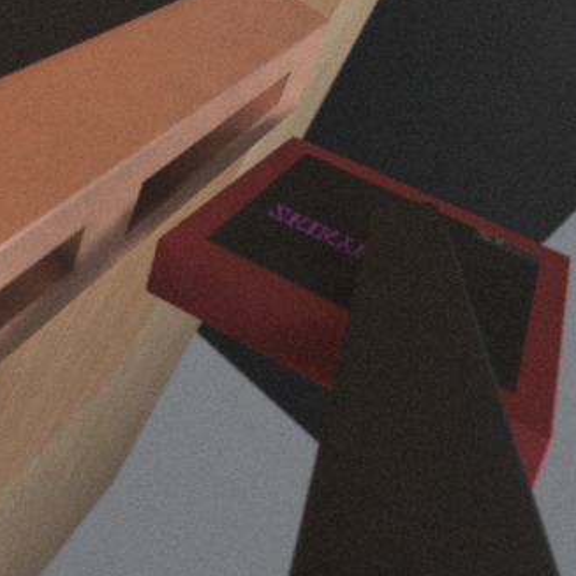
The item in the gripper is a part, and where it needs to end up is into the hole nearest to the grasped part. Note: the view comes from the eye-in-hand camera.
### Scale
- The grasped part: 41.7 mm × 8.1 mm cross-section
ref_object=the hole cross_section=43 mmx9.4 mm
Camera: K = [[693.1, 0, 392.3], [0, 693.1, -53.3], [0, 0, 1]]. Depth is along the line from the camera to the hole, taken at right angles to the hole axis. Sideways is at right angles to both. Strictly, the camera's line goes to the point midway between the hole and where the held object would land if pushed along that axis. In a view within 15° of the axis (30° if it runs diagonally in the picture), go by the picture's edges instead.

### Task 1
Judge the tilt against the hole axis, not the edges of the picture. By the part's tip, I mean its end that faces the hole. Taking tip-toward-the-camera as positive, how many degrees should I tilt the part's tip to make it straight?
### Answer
5 degrees

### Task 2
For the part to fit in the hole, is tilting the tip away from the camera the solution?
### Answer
No

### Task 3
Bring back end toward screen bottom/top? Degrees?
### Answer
Toward screen bottom, 9°

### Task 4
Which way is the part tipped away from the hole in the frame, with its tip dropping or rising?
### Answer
dropping

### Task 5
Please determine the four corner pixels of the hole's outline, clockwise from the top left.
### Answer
(144, 183), (295, 69), (280, 105), (128, 229)

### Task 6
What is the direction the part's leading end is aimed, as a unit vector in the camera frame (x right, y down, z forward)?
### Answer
[-0.91, -0.31, 0.26]

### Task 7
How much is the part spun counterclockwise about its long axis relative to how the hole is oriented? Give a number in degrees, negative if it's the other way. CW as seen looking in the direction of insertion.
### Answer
-10

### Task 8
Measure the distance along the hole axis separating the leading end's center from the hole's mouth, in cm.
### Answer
0.7 cm

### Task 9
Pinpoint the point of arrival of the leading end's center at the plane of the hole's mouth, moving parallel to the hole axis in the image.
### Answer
(195, 174)

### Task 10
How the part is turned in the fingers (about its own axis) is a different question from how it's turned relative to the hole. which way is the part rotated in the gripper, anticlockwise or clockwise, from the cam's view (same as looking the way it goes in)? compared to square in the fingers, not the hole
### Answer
clockwise

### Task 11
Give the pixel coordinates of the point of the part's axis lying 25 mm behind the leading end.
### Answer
(368, 265)

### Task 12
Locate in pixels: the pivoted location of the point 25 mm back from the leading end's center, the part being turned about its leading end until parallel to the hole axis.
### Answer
(357, 289)

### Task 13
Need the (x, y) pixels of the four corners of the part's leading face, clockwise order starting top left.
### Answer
(157, 237), (292, 135), (281, 173), (143, 289)

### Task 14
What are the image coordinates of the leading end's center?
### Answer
(230, 199)

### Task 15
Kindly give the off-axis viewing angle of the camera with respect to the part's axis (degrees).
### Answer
71°
